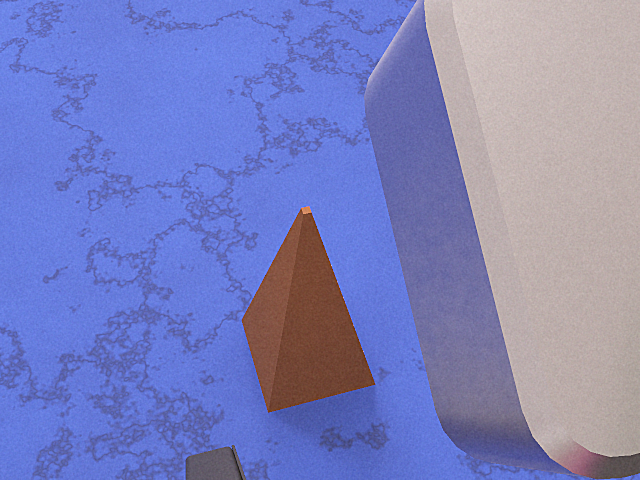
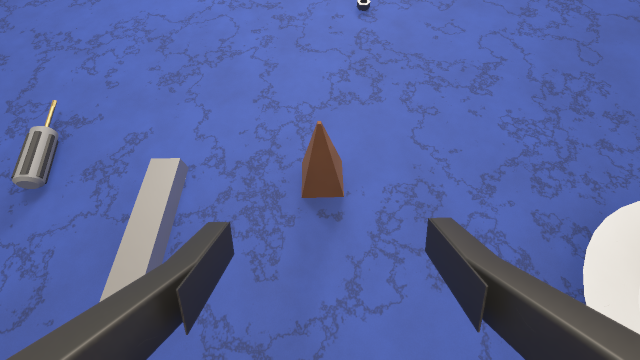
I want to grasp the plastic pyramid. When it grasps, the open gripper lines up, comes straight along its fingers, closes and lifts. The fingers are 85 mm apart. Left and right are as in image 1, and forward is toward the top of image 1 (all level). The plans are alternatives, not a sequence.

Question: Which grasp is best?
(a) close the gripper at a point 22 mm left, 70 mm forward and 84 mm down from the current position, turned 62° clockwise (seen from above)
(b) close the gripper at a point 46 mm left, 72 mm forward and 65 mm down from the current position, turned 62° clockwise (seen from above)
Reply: (a)
